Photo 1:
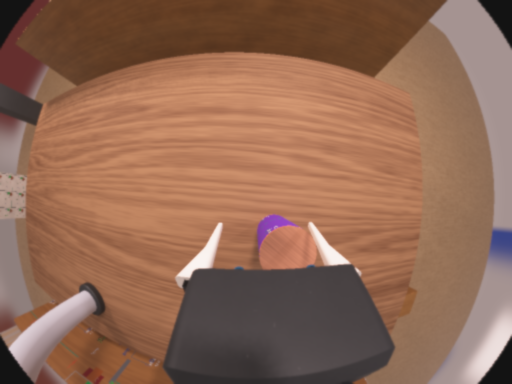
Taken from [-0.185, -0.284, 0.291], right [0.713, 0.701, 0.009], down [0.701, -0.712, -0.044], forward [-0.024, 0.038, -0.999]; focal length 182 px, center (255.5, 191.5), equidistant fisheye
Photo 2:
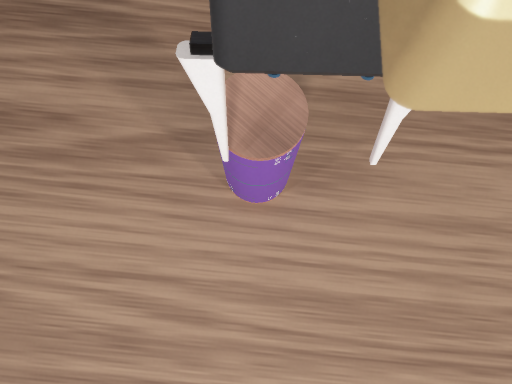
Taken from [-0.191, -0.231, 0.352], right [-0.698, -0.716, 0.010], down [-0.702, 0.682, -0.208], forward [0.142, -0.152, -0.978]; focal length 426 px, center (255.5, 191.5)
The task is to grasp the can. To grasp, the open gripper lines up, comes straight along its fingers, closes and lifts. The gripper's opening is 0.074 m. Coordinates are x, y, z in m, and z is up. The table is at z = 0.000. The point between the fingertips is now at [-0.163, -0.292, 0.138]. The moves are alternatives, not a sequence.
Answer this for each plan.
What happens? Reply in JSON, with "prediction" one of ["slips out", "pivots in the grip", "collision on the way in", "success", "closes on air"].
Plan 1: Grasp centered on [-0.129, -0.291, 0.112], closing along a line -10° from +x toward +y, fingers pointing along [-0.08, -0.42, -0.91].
{"prediction": "success"}
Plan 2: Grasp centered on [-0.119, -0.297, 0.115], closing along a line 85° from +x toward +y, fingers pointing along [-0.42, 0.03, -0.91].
{"prediction": "success"}
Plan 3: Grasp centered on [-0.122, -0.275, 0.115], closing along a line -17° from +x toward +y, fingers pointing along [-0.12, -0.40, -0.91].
{"prediction": "slips out"}
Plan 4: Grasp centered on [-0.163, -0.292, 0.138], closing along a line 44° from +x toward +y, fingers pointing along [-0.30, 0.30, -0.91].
{"prediction": "closes on air"}
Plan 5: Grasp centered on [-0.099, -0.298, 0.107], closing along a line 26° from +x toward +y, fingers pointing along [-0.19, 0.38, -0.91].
{"prediction": "collision on the way in"}
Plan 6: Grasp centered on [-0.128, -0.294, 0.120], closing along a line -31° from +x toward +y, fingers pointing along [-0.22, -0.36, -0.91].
{"prediction": "success"}
